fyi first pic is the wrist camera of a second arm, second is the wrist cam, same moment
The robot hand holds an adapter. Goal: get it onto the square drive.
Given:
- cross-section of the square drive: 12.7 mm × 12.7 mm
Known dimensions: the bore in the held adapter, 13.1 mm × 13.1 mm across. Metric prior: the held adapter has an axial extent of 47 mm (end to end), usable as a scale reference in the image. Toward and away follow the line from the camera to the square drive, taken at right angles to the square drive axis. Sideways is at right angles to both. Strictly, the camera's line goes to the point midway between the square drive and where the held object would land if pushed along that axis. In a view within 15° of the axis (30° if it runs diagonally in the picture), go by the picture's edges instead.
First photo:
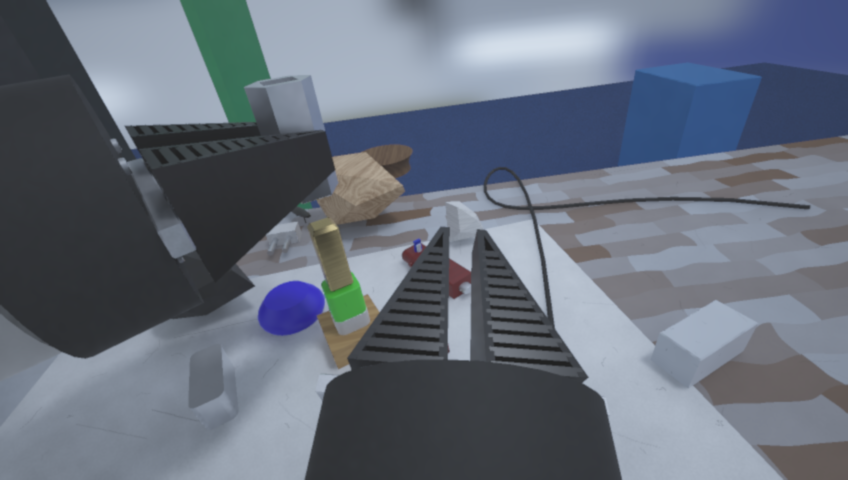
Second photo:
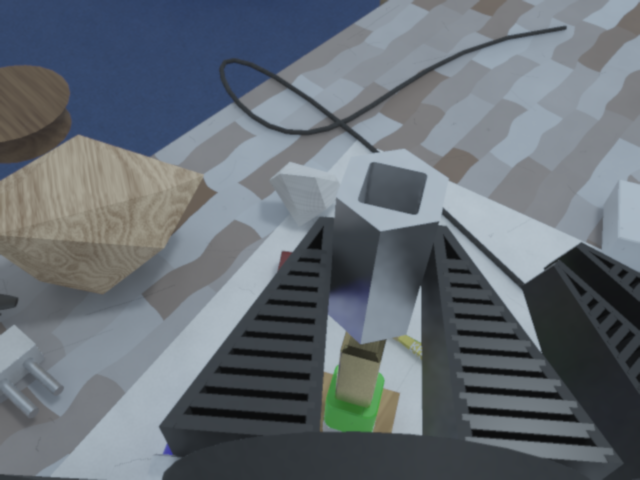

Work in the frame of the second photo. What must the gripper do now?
It's lined up and straight, so guide it straight on.
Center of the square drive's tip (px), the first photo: (321, 223)
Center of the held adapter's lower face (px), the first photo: (311, 191)
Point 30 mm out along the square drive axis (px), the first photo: (303, 165)
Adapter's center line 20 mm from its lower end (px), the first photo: (298, 148)
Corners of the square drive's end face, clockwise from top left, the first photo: (308, 222), (328, 216), (334, 224), (313, 231)
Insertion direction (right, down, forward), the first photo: [0.11, 0.83, 0.54]
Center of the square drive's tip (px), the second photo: (365, 336)
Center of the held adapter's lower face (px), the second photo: (371, 305)
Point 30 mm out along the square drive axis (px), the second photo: (375, 280)
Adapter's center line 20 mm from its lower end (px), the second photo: (379, 262)
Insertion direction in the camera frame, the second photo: [-0.03, 0.62, 0.78]
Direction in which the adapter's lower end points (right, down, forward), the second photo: [-0.03, 0.63, 0.78]
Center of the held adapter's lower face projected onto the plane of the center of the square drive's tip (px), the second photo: (365, 336)
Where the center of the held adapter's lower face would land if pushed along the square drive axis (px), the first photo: (321, 223)
